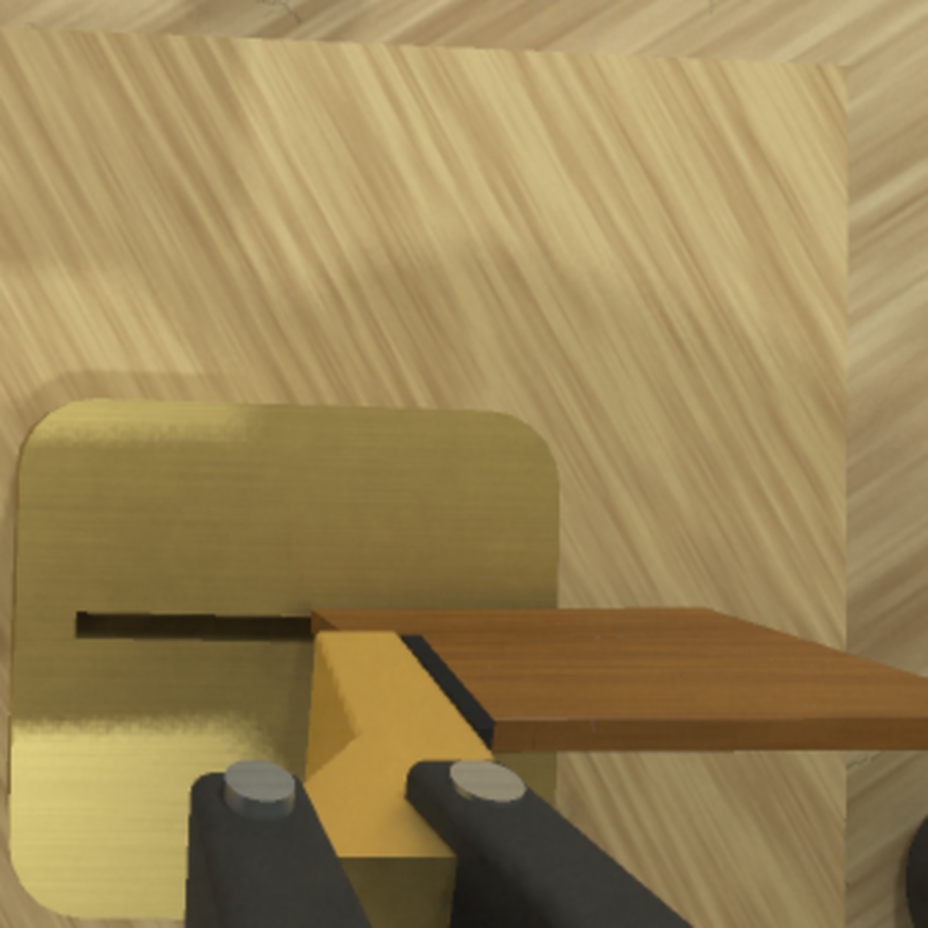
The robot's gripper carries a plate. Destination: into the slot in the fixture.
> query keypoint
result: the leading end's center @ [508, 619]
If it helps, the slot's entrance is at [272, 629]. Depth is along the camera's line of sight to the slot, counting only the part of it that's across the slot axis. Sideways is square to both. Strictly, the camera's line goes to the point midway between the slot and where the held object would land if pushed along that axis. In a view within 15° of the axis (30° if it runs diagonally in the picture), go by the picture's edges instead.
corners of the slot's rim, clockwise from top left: [75, 611], [465, 620], [465, 645], [75, 638]
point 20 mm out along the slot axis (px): [324, 665]
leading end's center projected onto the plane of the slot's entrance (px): [497, 615]

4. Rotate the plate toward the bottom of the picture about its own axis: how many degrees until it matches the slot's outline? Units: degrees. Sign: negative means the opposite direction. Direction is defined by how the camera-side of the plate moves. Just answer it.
-2

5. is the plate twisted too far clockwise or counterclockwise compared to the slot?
counterclockwise

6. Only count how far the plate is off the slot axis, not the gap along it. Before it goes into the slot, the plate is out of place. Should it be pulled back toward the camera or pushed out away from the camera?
Pulled back

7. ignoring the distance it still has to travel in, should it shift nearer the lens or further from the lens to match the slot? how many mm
nearer the lens, 26.8 mm

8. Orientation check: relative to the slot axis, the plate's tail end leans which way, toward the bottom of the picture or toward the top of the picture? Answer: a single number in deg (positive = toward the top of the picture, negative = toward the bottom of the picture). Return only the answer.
-3

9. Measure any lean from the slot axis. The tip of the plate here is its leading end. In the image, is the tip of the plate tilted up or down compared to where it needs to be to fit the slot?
up
